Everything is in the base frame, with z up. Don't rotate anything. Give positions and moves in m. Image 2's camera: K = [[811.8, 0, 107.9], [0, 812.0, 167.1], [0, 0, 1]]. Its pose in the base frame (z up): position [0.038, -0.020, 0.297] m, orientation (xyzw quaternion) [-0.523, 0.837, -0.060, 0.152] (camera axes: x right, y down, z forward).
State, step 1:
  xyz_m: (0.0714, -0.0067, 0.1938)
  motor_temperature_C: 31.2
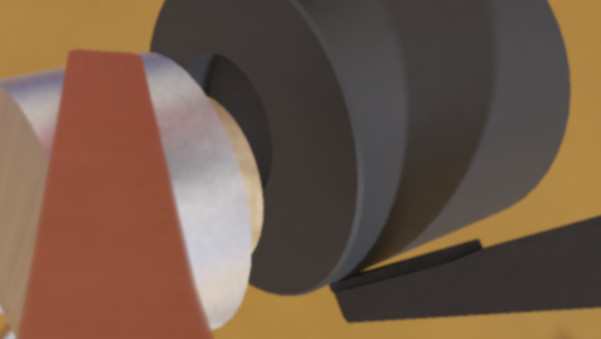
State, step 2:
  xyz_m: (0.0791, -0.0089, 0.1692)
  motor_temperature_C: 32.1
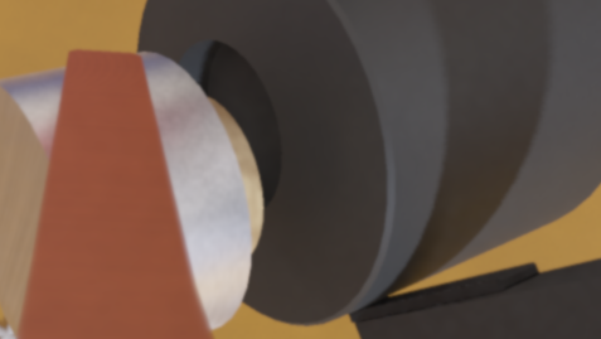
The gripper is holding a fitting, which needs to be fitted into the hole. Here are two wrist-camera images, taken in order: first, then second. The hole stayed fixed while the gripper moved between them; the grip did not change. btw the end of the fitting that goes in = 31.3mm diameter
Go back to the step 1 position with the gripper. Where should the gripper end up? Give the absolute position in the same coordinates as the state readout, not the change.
(0.0714, -0.0067, 0.1938)

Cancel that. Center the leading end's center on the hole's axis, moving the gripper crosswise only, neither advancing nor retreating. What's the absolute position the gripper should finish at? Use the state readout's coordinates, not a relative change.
(0.0889, -0.0068, 0.1654)
